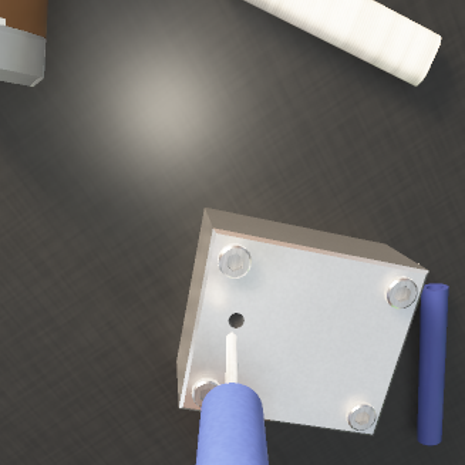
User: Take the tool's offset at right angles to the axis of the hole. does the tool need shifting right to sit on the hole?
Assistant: yes
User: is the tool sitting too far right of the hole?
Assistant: no
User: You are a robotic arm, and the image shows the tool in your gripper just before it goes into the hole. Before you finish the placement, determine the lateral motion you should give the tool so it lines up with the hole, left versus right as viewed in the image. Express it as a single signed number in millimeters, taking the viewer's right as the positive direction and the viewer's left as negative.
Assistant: +1.7 mm
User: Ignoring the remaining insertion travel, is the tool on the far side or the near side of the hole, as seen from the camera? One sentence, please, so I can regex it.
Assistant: It is on the near side.
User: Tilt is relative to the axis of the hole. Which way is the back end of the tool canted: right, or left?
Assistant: It's canted left.
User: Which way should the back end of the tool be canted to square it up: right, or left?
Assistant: It should be canted right.
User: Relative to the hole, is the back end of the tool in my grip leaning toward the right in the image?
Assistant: No
